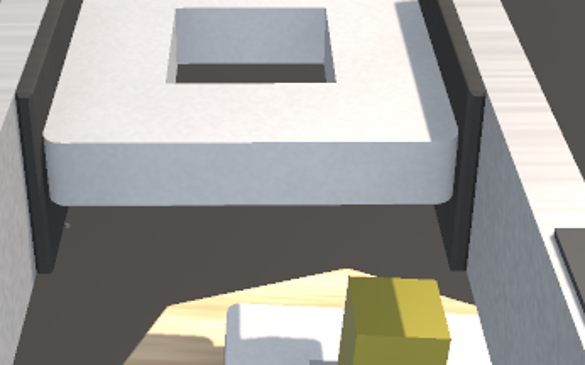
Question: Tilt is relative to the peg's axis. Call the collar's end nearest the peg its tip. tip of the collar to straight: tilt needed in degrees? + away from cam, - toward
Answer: -3°

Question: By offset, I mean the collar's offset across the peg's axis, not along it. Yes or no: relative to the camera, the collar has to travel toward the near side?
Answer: Yes

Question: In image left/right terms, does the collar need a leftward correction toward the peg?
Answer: No

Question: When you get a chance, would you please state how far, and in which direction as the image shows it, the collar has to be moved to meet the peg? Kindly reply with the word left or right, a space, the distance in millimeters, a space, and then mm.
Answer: right 22.2 mm

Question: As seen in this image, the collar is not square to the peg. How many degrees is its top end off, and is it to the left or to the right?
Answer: 4 degrees, to the left

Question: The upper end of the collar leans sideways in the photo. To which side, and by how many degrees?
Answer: Left, 4°

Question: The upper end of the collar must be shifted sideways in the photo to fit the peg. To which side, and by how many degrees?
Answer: Right, 4°
